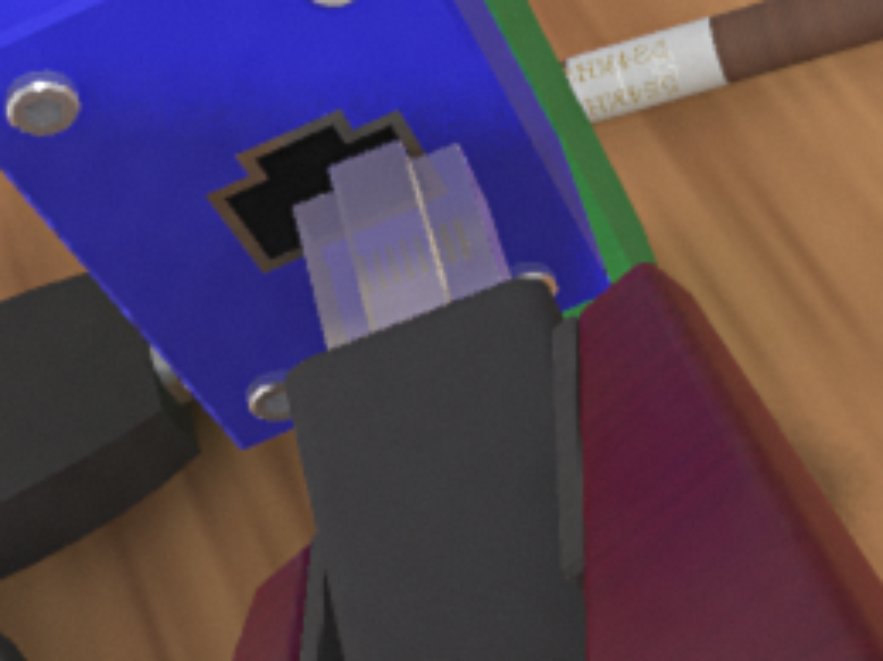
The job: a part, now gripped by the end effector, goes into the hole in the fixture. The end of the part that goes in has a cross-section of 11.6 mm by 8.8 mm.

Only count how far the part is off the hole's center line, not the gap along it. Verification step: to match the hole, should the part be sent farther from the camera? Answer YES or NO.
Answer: YES
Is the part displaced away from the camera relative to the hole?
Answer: No
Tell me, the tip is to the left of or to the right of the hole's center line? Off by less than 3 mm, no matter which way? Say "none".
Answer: right
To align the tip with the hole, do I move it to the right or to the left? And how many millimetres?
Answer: left, 4 mm
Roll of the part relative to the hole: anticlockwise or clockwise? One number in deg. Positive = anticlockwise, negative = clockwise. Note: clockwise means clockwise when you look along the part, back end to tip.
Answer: -4
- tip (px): (391,202)
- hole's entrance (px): (329,193)
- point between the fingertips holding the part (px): (465,445)
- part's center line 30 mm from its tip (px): (492,565)
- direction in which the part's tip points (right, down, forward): [-0.26, -0.73, 0.64]
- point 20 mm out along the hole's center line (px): (386,417)
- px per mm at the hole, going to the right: 14.7
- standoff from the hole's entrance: 4 mm
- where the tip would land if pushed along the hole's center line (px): (379,160)
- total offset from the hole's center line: 4 mm
